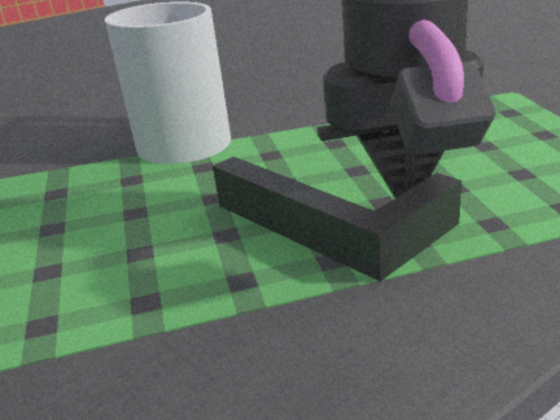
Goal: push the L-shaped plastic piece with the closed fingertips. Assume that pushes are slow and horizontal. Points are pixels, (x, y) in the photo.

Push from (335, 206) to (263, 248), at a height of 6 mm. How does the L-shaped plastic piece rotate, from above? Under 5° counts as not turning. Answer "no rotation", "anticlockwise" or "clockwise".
anticlockwise
